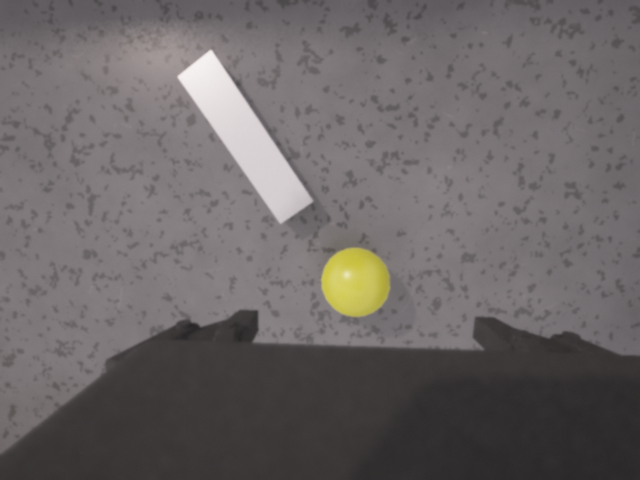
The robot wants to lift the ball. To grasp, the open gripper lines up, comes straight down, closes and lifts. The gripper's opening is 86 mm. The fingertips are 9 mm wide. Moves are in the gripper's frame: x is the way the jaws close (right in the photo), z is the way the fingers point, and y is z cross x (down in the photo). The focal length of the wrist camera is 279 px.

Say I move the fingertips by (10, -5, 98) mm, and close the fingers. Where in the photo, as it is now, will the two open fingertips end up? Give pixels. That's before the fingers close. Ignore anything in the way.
(303, 257) and (419, 260)

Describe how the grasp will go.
It slips out as the fingers close.
